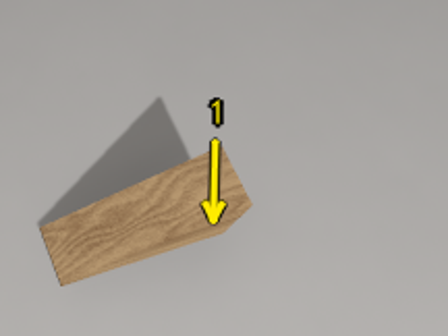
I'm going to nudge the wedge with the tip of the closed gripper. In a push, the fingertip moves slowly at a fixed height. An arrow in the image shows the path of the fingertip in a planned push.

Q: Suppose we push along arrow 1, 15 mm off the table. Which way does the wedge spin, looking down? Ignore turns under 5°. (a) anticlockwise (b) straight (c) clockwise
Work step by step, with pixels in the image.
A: The push goes from (215, 141) to (213, 220).
In the image, it goes mostly down.
The center of mass is at (160, 214).
The push's line passes right of the center of mass.
Pushing down, right of the center of mass, turns it clockwise.
Answer: c
